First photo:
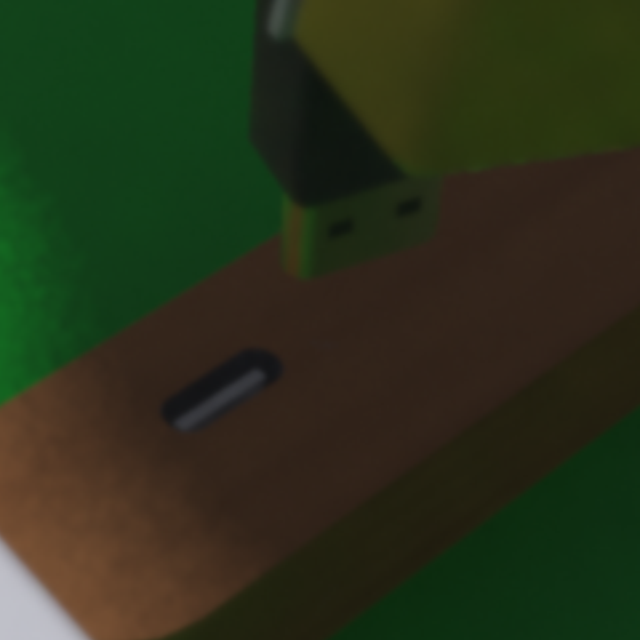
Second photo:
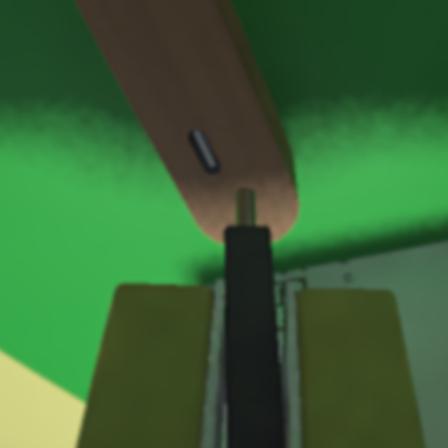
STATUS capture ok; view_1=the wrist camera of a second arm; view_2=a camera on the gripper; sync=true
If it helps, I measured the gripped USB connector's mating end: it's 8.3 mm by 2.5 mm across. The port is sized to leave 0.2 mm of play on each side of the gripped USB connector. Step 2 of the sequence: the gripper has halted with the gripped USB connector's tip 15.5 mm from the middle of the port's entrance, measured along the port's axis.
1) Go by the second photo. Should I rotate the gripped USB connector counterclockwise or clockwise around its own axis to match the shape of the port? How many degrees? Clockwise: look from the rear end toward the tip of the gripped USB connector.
21 deg counterclockwise
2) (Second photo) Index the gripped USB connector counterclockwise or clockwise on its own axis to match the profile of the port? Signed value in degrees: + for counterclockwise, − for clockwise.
21
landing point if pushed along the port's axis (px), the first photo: (308, 455)
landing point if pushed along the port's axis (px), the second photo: (244, 139)
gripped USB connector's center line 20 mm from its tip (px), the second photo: (250, 343)
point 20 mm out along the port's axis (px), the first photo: (276, 114)
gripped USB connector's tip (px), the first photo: (358, 246)
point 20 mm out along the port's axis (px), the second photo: (198, 245)
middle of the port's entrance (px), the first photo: (222, 389)
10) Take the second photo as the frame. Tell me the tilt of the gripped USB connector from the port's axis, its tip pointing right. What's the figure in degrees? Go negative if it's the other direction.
-2
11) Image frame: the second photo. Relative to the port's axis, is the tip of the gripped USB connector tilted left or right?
left
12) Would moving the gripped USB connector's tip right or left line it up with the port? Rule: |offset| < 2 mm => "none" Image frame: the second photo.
left
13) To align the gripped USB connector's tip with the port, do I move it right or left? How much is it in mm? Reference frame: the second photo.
5.8 mm left
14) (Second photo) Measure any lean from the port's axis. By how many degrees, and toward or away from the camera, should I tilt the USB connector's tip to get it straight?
7 degrees, away from the camera.
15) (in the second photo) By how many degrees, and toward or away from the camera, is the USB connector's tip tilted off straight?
7 degrees, toward the camera.
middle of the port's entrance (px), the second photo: (204, 152)
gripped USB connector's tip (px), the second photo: (245, 208)
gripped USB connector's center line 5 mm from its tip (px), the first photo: (365, 176)
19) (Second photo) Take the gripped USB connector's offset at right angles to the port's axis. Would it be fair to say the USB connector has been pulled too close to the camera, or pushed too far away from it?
pulled
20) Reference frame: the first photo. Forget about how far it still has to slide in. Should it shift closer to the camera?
No
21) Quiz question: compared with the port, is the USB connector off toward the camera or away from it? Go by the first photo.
Toward it
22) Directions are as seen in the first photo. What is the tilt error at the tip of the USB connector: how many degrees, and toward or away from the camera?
5° away from the camera
